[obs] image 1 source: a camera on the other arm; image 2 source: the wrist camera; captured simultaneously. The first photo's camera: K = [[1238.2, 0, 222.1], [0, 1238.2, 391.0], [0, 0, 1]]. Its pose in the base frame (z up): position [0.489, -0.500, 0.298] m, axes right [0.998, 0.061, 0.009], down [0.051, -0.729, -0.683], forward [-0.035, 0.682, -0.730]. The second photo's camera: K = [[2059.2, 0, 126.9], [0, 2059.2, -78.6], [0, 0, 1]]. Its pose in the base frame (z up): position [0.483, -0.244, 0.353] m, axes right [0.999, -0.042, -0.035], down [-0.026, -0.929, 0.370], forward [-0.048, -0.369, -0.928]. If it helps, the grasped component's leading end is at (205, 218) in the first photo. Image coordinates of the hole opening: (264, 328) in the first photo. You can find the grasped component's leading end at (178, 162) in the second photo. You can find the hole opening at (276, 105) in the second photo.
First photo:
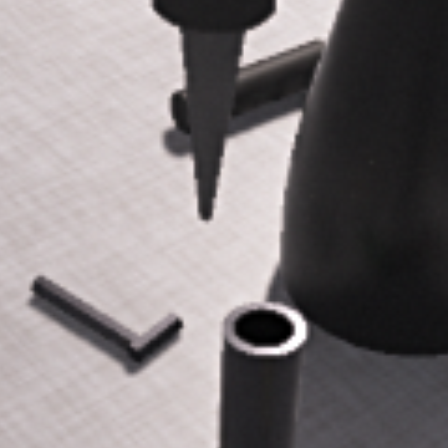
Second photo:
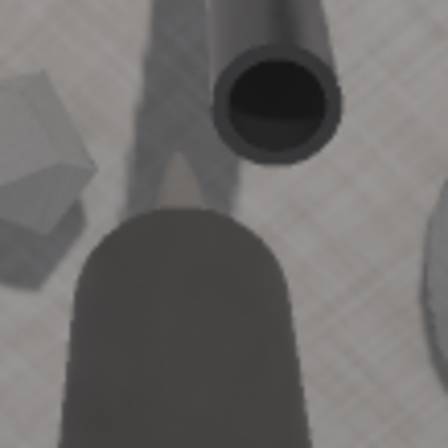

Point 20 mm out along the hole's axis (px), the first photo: (270, 230)
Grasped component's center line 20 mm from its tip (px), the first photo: (209, 104)
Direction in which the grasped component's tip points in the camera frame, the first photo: [-0.04, 0.78, 0.62]
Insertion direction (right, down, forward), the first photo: [-0.03, 0.75, 0.66]
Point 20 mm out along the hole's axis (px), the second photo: (285, 179)
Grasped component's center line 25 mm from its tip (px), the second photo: (180, 259)
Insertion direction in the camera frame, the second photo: [0.02, -0.28, 0.96]
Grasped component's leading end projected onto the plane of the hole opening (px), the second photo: (178, 89)
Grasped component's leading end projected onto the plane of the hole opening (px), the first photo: (203, 316)

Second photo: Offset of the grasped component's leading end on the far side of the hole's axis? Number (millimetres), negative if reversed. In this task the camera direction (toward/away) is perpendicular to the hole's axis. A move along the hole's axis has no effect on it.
-2.6

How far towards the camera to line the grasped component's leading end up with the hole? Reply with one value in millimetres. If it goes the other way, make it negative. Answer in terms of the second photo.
-2.6

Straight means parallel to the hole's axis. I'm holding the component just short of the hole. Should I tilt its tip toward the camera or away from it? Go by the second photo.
Toward the camera.

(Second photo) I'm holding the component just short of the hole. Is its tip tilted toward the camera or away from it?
Away from the camera.
